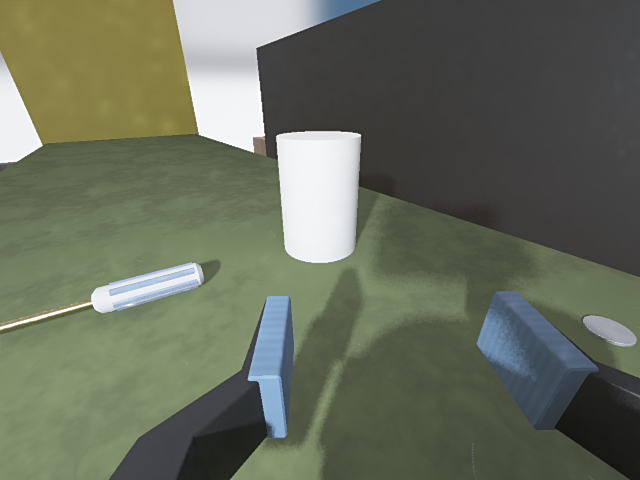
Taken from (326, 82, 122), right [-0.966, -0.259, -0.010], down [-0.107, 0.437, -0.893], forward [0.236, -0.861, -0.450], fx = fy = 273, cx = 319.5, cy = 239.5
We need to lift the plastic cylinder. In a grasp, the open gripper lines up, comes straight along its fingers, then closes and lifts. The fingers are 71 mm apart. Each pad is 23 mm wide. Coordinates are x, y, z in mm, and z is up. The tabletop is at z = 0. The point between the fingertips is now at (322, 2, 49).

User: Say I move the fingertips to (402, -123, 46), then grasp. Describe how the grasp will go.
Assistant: A finger hits the plastic cylinder on the way in.

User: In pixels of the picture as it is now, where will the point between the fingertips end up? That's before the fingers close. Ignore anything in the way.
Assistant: (296, 204)

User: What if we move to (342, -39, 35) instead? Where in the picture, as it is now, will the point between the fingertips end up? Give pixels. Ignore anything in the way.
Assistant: (352, 282)

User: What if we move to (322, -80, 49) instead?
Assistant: (395, 230)

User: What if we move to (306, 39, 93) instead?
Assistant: (506, 292)

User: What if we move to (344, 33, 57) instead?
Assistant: (305, 363)

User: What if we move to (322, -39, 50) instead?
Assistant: (394, 262)

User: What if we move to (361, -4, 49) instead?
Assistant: (295, 295)
